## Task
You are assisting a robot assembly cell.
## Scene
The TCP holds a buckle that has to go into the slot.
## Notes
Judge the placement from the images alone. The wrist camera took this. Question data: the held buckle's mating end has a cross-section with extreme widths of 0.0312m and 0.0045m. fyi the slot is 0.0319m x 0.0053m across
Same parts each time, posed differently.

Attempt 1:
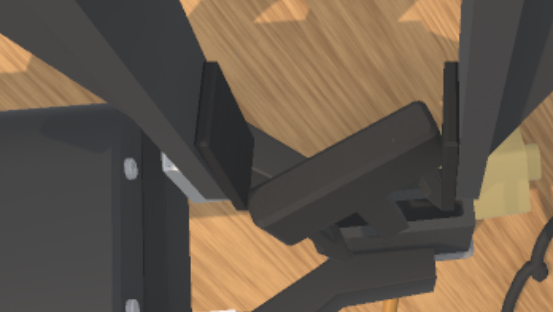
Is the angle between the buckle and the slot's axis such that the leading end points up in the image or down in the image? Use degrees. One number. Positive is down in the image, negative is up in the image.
0
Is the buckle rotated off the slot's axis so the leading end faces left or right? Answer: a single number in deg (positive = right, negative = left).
+10
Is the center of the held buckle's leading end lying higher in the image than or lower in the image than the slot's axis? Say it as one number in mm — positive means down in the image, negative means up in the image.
+5.8
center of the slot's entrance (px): (395, 211)

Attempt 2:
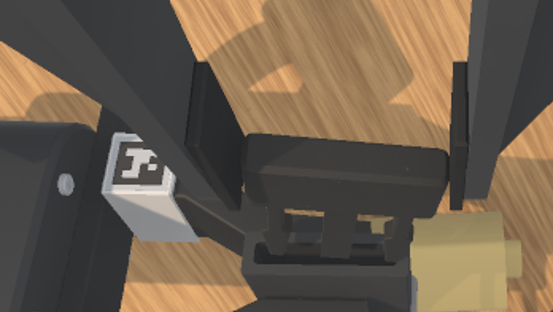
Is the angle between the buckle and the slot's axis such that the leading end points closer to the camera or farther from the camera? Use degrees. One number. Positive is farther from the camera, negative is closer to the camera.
+5
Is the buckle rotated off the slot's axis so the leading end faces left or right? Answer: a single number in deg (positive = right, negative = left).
-9
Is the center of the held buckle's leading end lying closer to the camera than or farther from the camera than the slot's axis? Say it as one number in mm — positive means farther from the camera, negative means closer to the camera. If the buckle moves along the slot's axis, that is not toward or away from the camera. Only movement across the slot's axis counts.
-0.8
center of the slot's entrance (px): (325, 254)

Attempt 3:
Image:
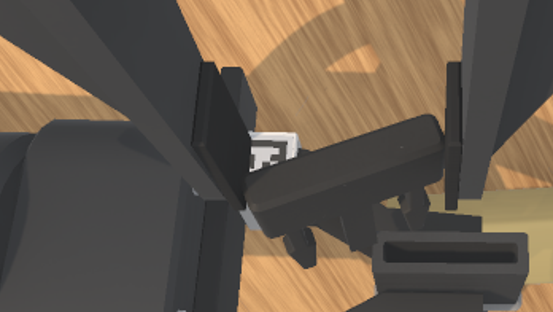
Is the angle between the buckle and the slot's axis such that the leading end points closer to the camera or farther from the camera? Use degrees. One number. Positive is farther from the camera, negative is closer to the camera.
+1
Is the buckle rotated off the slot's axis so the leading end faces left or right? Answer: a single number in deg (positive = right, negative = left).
-1
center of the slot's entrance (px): (450, 252)

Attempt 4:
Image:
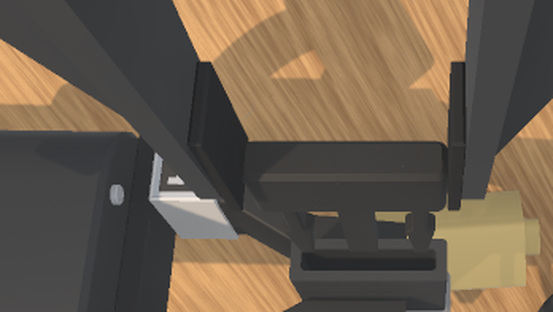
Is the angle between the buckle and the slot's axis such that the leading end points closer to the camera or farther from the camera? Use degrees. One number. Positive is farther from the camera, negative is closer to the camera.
0
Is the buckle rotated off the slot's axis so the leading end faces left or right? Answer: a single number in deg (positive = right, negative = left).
0
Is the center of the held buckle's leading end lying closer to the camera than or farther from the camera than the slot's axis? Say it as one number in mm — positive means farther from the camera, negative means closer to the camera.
0.0
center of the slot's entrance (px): (368, 259)
